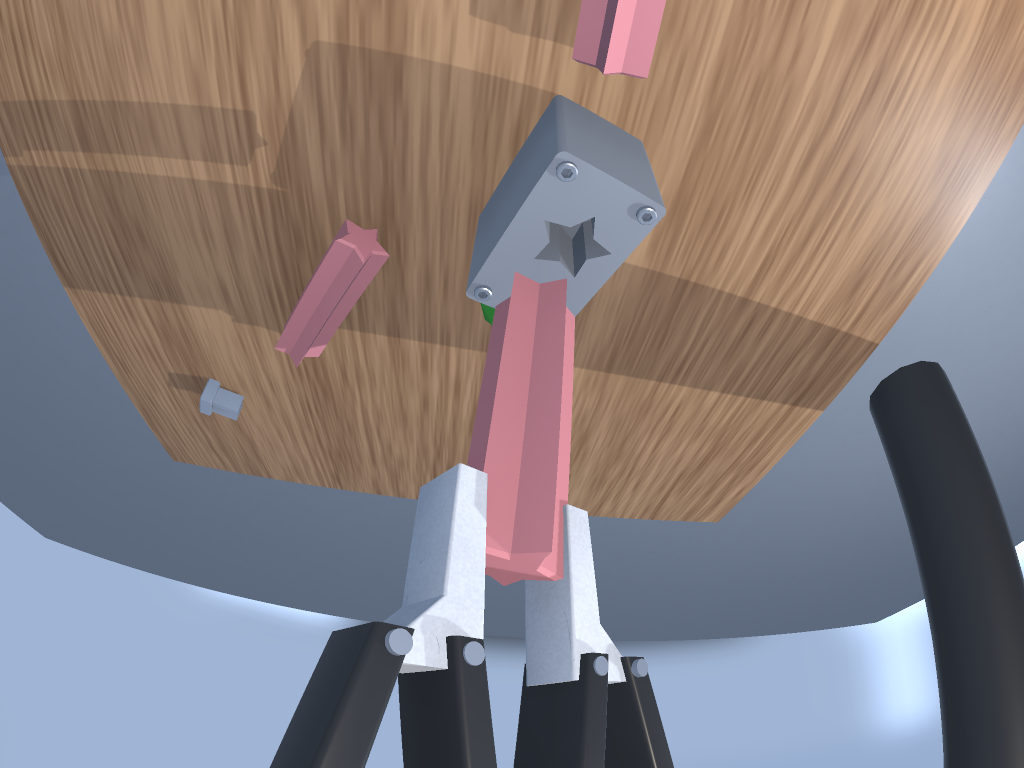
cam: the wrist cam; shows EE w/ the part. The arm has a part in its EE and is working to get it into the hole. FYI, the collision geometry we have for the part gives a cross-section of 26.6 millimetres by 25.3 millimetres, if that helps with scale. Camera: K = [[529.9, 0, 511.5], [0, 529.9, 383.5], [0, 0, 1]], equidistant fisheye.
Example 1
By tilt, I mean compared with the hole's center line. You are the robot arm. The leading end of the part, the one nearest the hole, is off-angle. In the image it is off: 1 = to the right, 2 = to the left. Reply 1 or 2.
1
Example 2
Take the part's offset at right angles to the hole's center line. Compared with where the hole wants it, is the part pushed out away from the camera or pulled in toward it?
Pushed out
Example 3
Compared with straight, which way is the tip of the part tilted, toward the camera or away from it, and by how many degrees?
Away from the camera, 2°
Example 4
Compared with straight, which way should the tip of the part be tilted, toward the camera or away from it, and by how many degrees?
Toward the camera, 2°
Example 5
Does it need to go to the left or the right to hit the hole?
right
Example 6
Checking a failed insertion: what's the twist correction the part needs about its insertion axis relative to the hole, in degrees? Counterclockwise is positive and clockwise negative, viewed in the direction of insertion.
13°
